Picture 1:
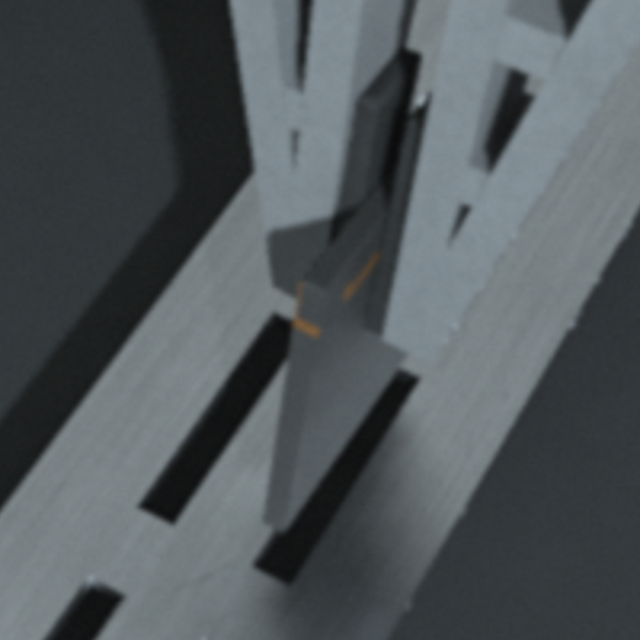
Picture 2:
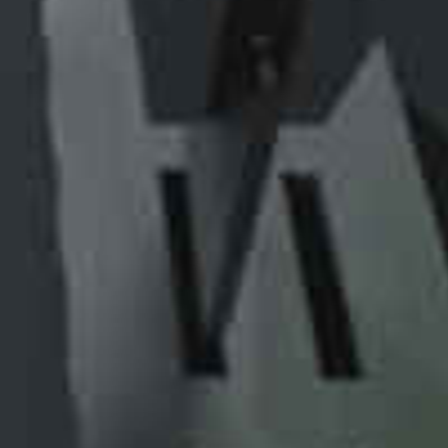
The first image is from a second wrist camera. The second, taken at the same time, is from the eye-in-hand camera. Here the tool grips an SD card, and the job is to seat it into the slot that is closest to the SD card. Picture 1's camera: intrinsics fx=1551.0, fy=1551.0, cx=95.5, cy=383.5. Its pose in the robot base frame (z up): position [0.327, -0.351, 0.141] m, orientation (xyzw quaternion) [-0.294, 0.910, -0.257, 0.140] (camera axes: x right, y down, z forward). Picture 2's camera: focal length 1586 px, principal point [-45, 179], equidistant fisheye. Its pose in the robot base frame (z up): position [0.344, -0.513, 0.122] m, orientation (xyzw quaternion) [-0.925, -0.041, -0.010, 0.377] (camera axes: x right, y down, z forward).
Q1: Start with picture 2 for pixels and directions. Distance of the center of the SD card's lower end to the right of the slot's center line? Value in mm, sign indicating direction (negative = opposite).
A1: 0

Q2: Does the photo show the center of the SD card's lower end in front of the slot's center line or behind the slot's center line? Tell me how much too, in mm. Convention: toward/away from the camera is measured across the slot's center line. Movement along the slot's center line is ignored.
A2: 0 mm

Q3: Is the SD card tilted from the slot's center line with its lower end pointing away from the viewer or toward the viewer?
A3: away

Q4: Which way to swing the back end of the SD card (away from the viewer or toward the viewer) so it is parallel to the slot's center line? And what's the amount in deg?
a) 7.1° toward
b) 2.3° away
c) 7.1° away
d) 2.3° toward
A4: c

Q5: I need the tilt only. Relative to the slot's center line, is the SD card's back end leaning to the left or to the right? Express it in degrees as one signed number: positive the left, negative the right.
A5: 0.9

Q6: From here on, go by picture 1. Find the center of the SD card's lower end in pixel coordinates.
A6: [337, 436]

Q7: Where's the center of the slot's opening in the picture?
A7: [338, 468]

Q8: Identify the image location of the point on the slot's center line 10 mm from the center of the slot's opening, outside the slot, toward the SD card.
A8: [341, 412]

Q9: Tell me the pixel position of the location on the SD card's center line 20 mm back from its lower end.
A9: [368, 291]

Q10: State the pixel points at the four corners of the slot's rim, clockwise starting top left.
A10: [383, 360], [421, 377], [290, 587], [250, 566]

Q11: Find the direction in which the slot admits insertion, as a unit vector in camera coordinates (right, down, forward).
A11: [0.10, 0.55, 0.83]

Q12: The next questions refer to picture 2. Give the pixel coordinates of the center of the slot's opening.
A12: [191, 267]

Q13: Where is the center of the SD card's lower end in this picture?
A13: [203, 219]

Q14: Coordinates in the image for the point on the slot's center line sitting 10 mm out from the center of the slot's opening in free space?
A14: [209, 193]

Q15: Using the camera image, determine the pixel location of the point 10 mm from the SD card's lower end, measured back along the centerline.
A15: [218, 150]

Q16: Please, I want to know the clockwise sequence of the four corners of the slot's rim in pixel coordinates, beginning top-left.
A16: [156, 167], [197, 168], [230, 379], [184, 379]

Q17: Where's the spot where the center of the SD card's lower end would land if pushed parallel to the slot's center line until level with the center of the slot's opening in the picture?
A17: [192, 265]

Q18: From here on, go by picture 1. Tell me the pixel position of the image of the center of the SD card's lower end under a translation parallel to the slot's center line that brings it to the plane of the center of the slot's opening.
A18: [336, 470]
